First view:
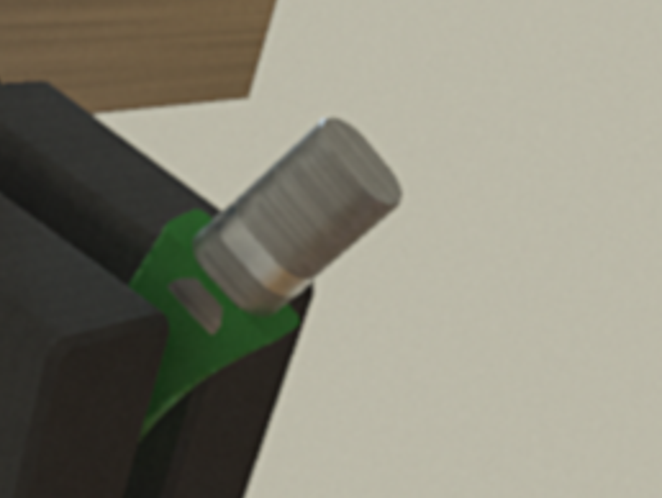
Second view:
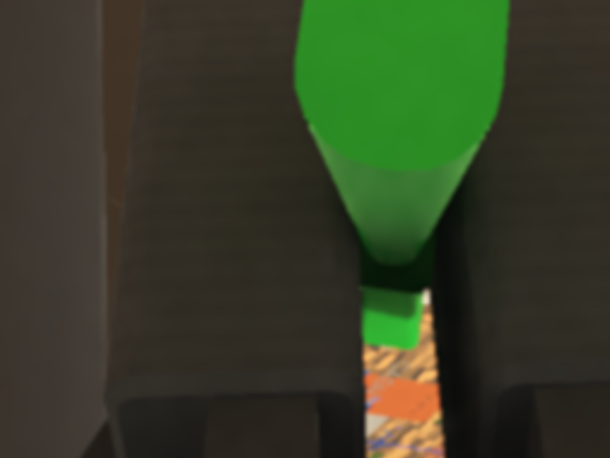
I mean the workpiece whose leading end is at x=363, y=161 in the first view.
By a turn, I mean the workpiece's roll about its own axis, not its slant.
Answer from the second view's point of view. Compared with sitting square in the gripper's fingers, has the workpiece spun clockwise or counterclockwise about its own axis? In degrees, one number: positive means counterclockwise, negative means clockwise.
-10

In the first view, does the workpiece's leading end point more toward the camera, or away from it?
Toward

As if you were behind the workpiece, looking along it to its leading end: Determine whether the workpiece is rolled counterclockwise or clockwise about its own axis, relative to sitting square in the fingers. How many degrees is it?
Clockwise, 10 degrees
